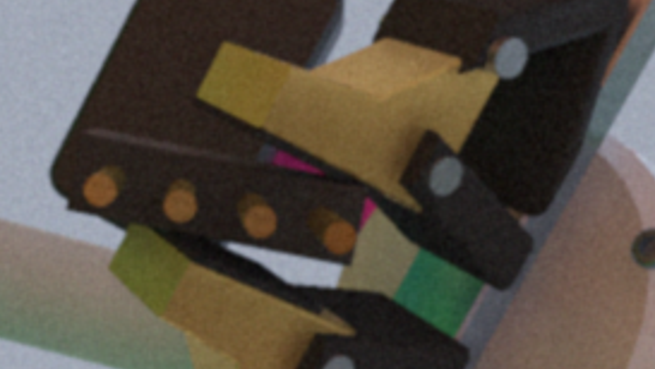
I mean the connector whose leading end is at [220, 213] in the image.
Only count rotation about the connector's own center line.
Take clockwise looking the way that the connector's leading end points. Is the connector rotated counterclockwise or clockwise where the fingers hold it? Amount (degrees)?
Clockwise, 16.1°
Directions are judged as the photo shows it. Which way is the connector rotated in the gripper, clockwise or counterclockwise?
Counterclockwise
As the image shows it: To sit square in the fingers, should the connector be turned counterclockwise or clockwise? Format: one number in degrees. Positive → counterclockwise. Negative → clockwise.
-16.1
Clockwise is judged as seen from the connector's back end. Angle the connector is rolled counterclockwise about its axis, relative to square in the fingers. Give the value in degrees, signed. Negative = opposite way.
-16.1
